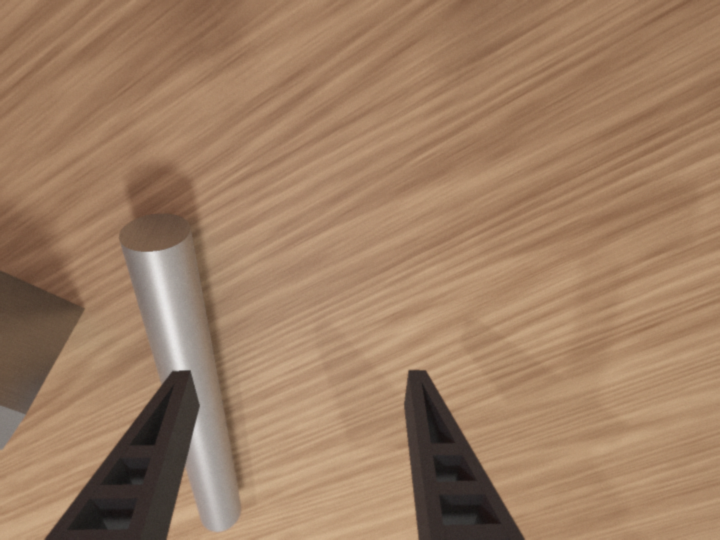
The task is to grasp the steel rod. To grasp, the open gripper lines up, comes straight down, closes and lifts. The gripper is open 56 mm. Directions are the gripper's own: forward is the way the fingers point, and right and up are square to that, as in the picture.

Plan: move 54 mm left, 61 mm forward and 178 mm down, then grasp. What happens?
It swings in the fingers, since they grip too far from its center of mass.

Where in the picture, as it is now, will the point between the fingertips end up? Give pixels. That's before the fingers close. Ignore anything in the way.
(225, 502)
